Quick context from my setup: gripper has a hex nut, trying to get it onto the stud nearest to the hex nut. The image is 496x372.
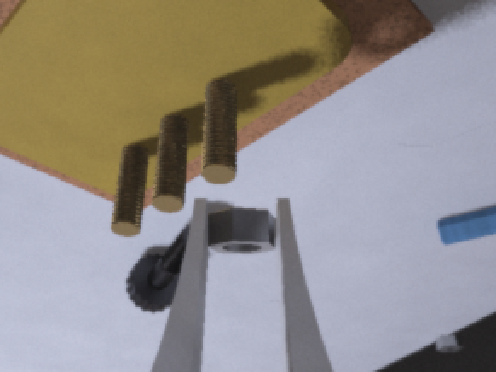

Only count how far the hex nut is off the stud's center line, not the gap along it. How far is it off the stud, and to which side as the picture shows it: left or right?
6 mm to the right
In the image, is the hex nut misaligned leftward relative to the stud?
No
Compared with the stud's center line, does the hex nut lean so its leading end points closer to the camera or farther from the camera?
closer
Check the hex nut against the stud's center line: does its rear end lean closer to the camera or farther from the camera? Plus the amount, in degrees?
15° farther
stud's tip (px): (218, 175)
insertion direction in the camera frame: [0.00, -0.85, 0.52]
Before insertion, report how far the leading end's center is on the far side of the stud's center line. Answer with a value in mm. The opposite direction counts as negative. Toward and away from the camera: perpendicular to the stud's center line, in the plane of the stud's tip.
+1
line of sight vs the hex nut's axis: 75°
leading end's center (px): (242, 215)
